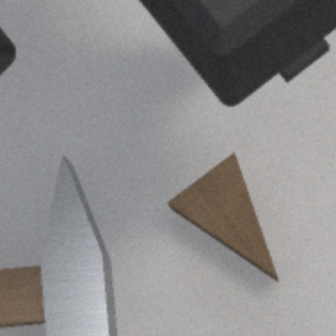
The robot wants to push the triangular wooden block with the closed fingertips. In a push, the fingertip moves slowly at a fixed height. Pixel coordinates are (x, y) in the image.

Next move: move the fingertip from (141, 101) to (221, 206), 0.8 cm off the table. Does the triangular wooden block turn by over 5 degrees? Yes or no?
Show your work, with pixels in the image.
In the image, it goes mostly down.
The center of mass is at (227, 214).
The push's line passes through the center of mass.
Pushing down, through the center of mass, slides it with almost no turn.
Answer: No
